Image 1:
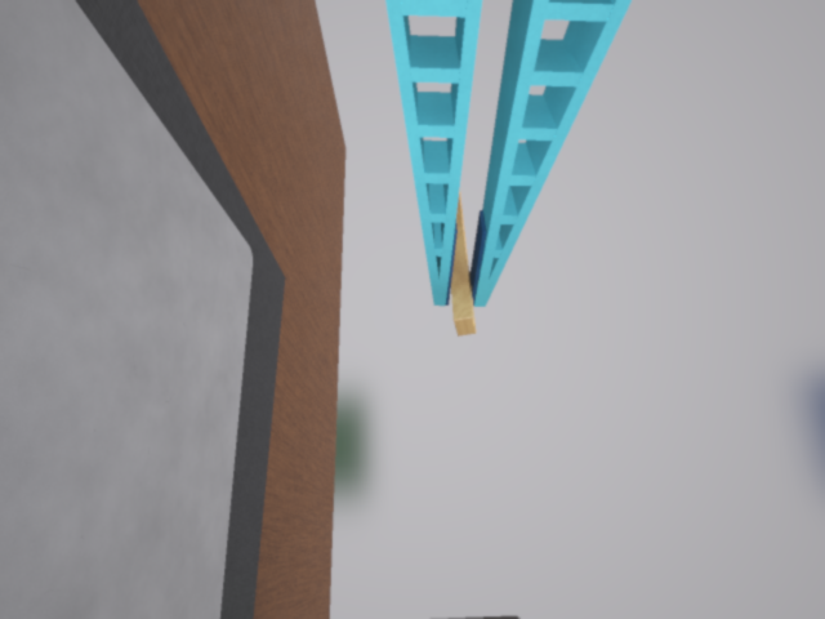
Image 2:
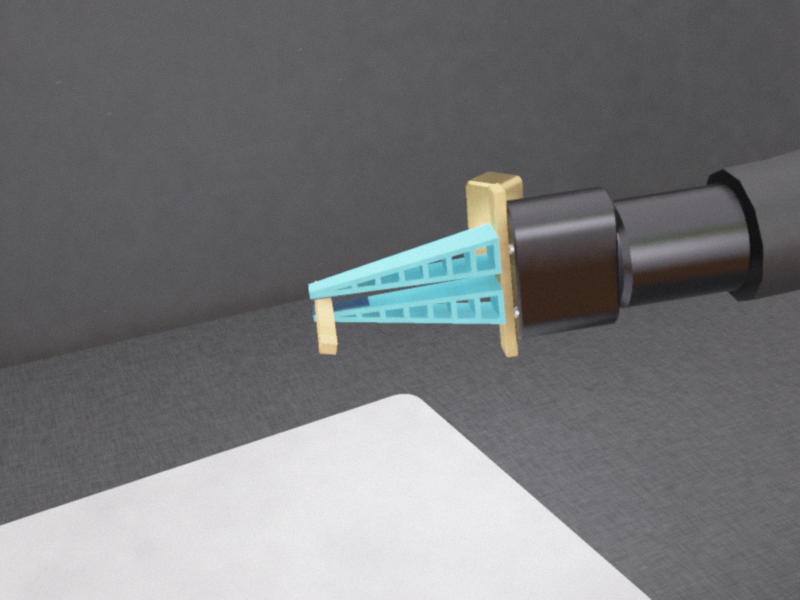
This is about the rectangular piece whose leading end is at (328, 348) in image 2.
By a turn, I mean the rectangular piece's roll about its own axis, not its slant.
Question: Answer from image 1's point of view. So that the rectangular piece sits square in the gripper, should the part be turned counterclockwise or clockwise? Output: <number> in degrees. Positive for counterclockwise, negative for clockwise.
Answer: -15
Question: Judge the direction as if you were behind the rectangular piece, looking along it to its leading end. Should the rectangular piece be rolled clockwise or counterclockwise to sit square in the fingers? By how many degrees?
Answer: Clockwise, 15 degrees
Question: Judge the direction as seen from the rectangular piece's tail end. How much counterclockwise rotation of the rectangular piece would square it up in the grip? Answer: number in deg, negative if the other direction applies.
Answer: -15
